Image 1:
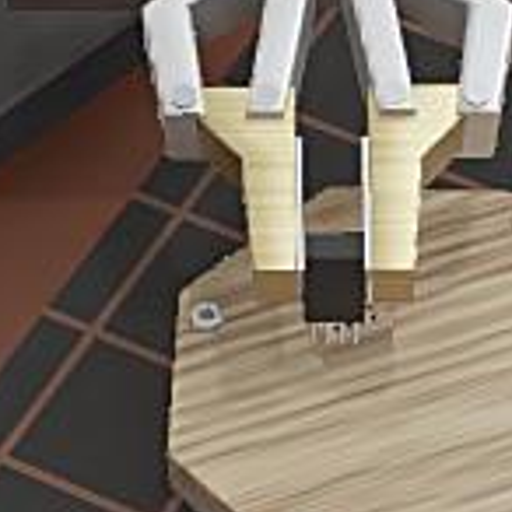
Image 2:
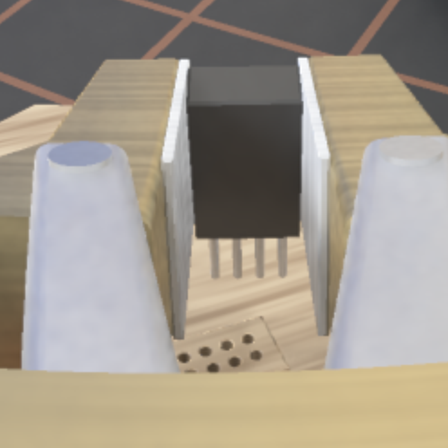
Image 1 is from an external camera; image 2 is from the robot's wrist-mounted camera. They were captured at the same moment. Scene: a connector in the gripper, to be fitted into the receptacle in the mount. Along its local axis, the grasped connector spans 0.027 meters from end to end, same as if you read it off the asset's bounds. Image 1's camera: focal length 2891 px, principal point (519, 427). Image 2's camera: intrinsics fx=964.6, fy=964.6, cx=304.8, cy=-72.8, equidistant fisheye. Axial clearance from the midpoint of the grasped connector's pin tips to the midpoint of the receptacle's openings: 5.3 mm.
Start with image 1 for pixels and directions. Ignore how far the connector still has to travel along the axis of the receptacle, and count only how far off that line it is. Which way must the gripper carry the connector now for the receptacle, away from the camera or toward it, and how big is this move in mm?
Away from the camera, 9.0 mm.
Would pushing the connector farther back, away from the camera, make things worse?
No
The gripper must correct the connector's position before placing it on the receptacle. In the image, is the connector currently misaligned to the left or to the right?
To the left
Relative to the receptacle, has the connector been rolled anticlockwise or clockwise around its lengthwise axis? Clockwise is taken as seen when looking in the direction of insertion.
Clockwise
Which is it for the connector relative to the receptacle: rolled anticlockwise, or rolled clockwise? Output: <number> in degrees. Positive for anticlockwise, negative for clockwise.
-20
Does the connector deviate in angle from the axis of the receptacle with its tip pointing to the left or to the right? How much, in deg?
0 deg
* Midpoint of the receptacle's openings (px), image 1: (352, 317)
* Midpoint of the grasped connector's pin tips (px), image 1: (334, 337)
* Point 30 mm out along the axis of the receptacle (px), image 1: (352, 214)
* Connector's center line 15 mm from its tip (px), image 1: (334, 286)
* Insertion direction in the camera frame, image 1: [-0.05, 0.60, 0.80]
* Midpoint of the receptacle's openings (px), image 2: (220, 356)
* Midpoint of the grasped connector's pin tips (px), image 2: (248, 267)
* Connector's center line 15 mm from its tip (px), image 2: (246, 172)
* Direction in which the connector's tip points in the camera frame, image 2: [-0.02, 0.88, 0.47]
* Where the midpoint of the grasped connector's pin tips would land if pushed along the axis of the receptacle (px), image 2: (249, 296)
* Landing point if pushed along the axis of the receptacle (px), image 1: (334, 354)
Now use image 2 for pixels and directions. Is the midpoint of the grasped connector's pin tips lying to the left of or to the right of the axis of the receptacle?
Right
